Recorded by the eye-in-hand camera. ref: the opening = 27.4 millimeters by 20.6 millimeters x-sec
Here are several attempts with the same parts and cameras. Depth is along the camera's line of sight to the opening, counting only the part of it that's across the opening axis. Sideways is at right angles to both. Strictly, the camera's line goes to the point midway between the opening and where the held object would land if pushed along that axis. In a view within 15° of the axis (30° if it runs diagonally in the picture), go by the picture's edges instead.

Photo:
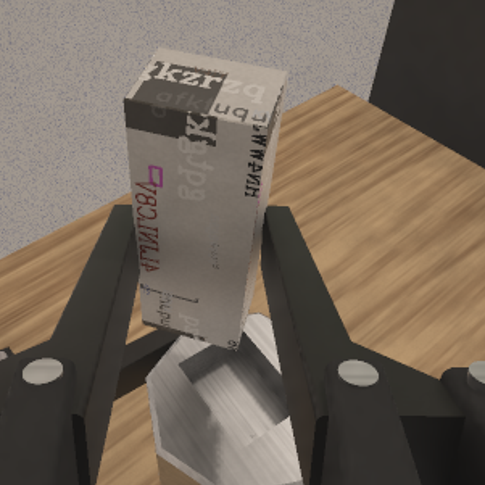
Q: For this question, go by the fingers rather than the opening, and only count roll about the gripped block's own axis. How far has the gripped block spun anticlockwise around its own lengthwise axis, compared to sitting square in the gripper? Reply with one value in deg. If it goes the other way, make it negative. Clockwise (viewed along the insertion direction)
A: -17
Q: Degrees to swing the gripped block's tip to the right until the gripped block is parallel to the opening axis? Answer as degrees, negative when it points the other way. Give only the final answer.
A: 2
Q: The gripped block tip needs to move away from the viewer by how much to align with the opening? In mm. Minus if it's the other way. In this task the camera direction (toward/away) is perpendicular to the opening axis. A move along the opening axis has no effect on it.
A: -8.5
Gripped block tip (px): [199, 310]
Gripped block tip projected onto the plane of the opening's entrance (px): [199, 352]
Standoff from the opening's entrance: 18.9 mm

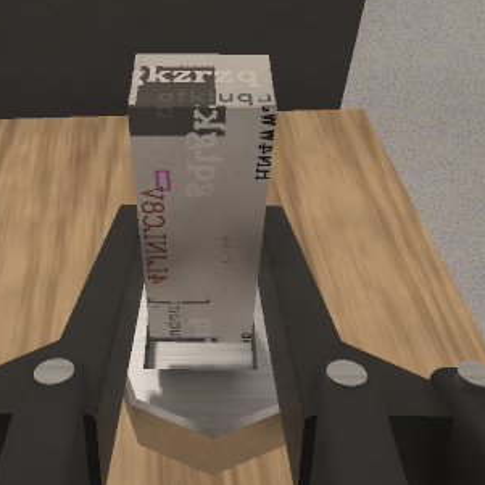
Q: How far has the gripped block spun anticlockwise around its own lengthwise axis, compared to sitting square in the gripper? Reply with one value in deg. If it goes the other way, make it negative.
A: 0
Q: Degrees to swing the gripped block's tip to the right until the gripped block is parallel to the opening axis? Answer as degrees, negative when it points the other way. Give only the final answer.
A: 0
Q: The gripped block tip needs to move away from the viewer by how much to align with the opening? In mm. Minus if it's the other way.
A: 0.0
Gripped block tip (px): [200, 313]
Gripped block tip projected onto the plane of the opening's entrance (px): [200, 333]
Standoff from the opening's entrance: 8.2 mm

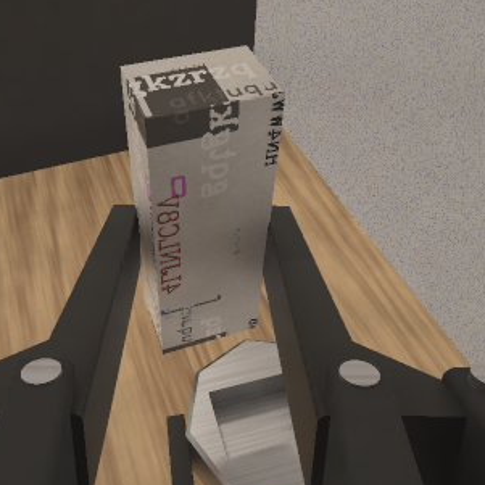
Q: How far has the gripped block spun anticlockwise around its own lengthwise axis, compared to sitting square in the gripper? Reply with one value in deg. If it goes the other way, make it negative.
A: 19
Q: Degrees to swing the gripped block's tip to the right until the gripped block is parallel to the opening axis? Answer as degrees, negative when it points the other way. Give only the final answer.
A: 2
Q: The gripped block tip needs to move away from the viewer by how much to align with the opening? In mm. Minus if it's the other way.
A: -1.6
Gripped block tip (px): [199, 313]
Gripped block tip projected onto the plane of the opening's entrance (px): [204, 404]
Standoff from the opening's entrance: 45.7 mm

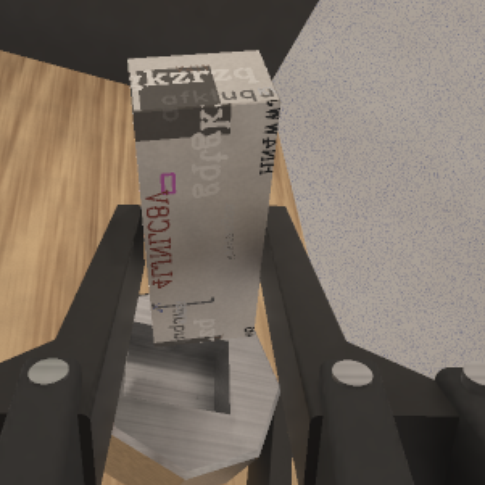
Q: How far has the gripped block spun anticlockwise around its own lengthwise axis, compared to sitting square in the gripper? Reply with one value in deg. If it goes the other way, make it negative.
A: 8
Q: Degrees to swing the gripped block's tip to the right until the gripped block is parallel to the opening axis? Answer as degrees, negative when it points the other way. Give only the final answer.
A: -19
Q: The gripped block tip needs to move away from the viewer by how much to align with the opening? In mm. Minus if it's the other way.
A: -5.1
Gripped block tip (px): [199, 313]
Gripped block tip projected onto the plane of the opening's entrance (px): [178, 344]
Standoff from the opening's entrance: 15.7 mm

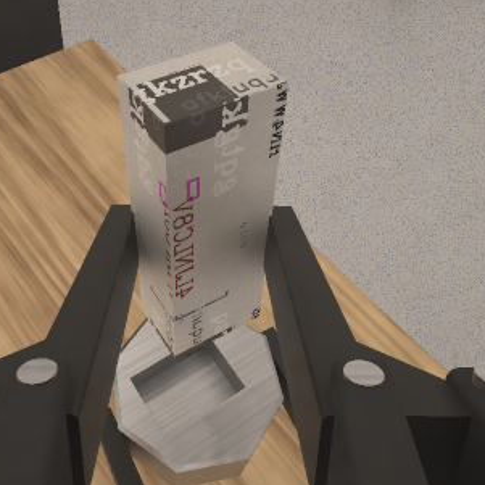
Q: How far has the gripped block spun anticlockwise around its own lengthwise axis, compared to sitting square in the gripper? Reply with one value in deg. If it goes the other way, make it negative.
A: 32
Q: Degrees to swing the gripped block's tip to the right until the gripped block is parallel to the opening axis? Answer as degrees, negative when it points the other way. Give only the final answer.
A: -5
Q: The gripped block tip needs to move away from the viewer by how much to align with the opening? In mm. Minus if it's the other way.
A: -2.7
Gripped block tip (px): [200, 313]
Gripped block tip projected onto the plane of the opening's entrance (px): [191, 374]
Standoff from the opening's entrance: 39.3 mm
